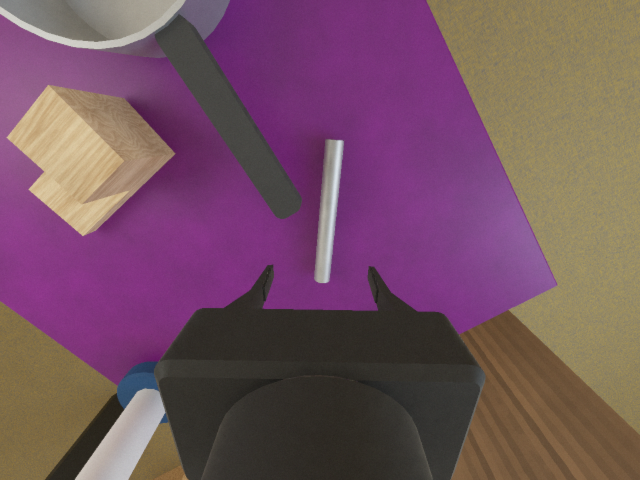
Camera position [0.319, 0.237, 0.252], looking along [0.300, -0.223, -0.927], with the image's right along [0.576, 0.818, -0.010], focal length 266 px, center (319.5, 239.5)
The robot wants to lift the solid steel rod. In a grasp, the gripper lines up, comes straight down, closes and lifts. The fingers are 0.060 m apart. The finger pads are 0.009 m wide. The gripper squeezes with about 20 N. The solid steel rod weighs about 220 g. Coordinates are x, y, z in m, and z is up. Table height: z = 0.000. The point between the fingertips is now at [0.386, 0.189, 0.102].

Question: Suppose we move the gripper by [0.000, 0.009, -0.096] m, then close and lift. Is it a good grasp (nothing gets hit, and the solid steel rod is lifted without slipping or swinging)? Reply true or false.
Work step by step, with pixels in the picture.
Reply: Open fingertips: [298, 218] and [360, 219]
Their height above the table: 0.007 m
Way in: clear.
The fingers overlap it by 0.009 m from their tips.
Width at the pads: 0.016 m
Once gripped, the pads press on it head-on.
Weight: about 220 g
Center of mass: [327, 216], 0.003 m horizontally from the middle of where it's gripped
The pads can hold that.
Answer: true
